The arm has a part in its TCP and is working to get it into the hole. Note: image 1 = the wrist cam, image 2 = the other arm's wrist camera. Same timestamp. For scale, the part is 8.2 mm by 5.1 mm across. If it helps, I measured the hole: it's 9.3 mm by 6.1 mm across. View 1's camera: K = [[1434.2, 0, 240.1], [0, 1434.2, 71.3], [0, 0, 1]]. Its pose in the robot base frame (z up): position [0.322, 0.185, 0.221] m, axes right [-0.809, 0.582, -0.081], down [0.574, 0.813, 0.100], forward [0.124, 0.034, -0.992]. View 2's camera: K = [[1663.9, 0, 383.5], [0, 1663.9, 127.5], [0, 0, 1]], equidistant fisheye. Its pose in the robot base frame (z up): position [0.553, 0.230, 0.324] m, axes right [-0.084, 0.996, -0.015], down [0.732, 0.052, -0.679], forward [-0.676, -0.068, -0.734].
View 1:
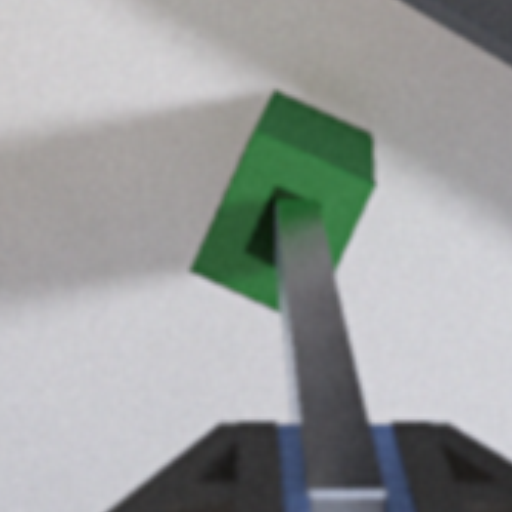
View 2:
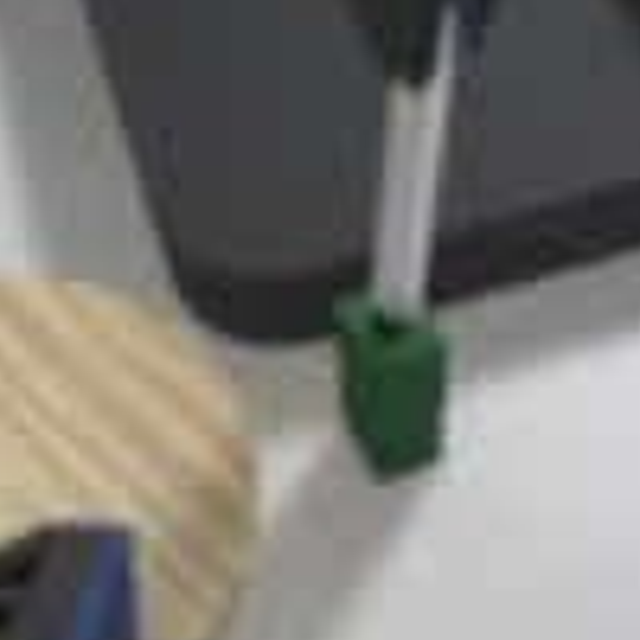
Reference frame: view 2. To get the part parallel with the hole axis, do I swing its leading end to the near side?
no
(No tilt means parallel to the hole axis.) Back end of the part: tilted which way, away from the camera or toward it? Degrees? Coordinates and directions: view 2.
Away from the camera, 2°
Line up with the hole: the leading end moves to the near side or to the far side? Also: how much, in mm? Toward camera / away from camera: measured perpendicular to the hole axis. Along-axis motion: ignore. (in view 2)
near side, 1.6 mm
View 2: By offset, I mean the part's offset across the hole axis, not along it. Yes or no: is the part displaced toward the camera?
No
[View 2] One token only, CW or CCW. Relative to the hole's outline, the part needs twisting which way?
CW
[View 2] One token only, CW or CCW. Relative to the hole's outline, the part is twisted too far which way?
CCW
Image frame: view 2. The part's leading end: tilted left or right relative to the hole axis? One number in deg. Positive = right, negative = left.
-5
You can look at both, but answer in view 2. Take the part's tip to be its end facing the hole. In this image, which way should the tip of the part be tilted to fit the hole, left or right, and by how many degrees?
Right, 5 degrees
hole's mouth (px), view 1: x=281, y=229
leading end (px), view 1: x=296, y=231
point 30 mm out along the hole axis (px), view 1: x=266, y=290
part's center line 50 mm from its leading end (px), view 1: x=318, y=371
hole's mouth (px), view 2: x=390, y=322
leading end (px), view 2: x=395, y=310
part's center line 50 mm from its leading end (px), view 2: x=414, y=141
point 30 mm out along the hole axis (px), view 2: x=388, y=231
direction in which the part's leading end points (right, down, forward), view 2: [-0.07, 0.70, 0.71]
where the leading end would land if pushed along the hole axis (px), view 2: x=395, y=316
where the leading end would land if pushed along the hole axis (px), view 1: x=297, y=228
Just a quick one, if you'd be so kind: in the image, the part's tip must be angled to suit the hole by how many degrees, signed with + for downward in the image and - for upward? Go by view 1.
+2°
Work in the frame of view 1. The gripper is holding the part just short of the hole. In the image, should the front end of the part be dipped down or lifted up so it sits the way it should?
down
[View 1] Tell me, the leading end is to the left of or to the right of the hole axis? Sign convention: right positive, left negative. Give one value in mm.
1.9
